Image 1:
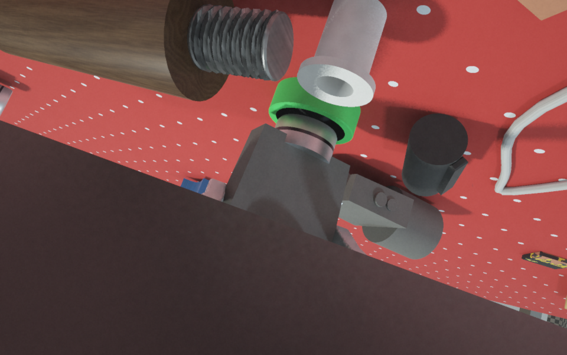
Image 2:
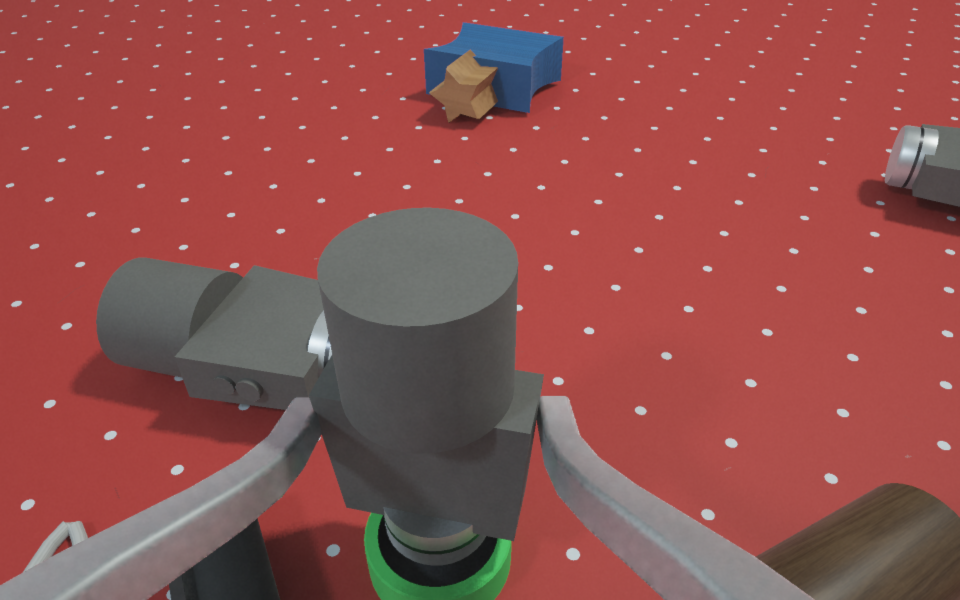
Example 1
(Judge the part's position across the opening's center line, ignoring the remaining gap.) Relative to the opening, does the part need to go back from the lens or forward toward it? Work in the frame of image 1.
Forward toward the lens, 2.2 mm.
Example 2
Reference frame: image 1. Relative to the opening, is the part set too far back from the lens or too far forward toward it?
Too far back from the lens, 2.2 mm.
